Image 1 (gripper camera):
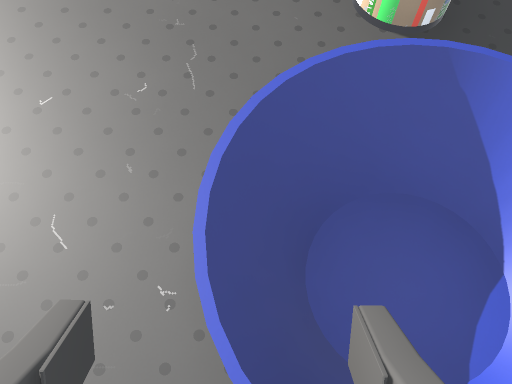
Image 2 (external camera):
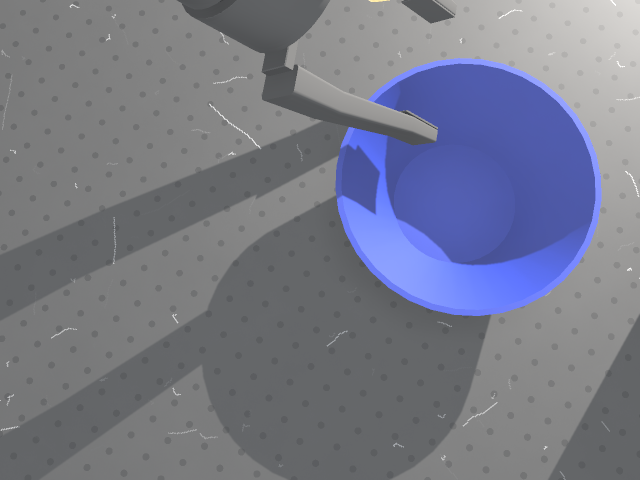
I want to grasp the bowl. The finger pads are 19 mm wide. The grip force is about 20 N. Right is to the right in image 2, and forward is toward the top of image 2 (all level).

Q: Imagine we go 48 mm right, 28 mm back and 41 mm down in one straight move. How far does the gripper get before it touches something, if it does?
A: About 53 mm
